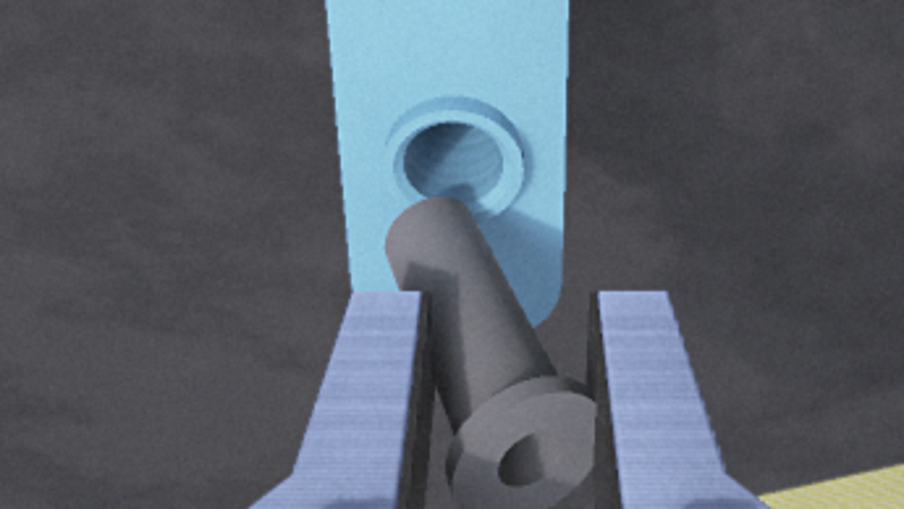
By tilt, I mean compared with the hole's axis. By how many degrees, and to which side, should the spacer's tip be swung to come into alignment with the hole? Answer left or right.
21.6 degrees, right
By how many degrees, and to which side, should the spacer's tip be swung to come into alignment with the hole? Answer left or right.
21.6 degrees, right
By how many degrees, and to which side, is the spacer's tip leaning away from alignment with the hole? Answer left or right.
21.6 degrees, left
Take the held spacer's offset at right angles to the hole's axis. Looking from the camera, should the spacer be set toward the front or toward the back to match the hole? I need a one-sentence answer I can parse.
It should be set toward the front.
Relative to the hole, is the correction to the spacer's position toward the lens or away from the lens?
Toward the lens
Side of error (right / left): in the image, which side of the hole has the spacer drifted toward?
Left
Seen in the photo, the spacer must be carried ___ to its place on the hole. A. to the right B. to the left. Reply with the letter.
A
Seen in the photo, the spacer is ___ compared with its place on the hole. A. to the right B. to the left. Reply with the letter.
B
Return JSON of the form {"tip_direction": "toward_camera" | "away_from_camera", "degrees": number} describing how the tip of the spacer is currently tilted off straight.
{"tip_direction": "away_from_camera", "degrees": 3.0}
